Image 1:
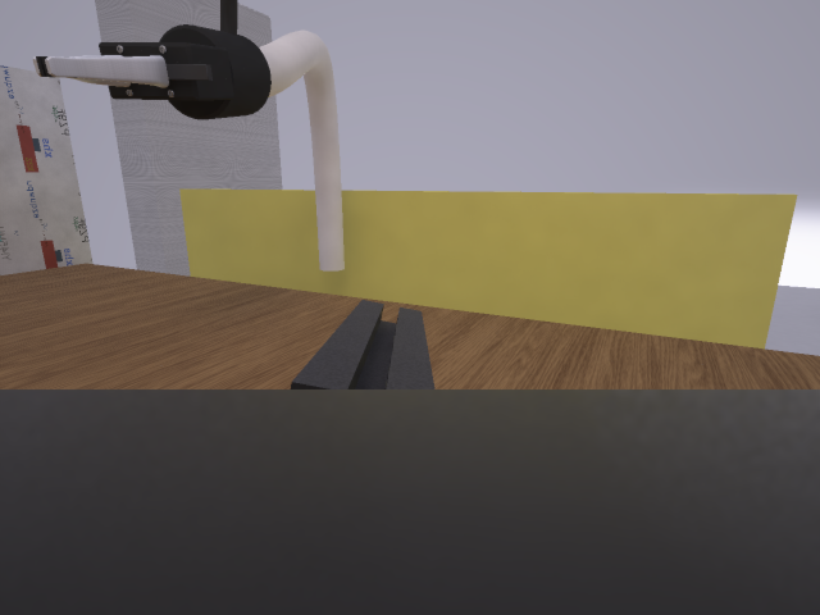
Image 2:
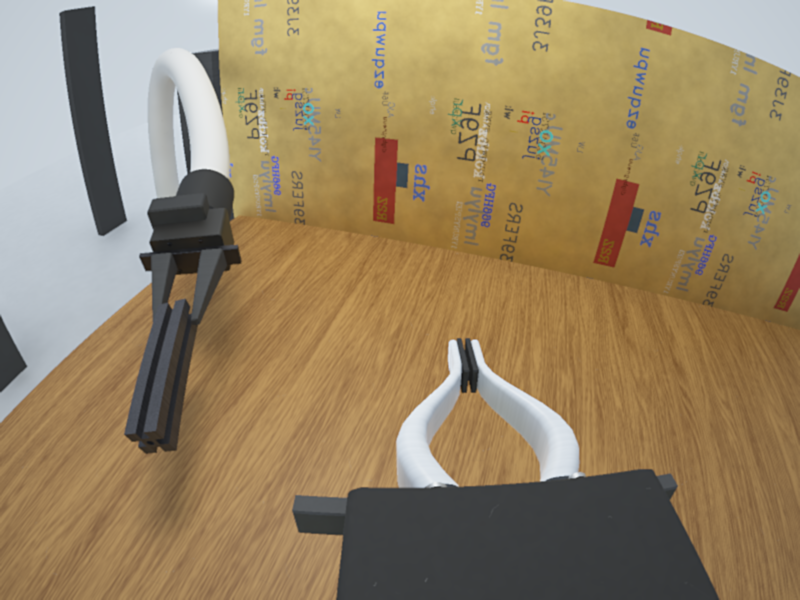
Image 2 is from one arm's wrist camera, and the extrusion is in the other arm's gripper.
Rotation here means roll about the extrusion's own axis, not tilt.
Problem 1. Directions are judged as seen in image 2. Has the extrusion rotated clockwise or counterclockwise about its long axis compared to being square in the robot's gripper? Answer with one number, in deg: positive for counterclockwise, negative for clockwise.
11

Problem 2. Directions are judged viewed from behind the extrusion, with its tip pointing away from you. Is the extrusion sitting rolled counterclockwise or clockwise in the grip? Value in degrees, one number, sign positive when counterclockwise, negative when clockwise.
-11

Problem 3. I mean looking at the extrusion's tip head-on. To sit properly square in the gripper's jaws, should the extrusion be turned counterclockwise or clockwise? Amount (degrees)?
11° clockwise
